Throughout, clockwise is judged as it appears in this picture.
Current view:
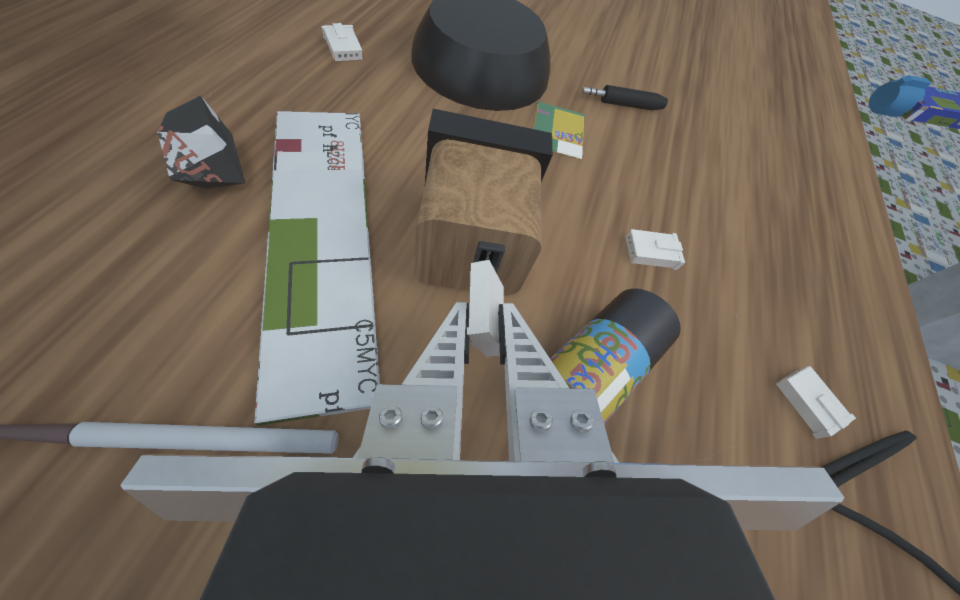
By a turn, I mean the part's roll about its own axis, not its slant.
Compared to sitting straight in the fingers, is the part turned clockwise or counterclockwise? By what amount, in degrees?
20 degrees counterclockwise
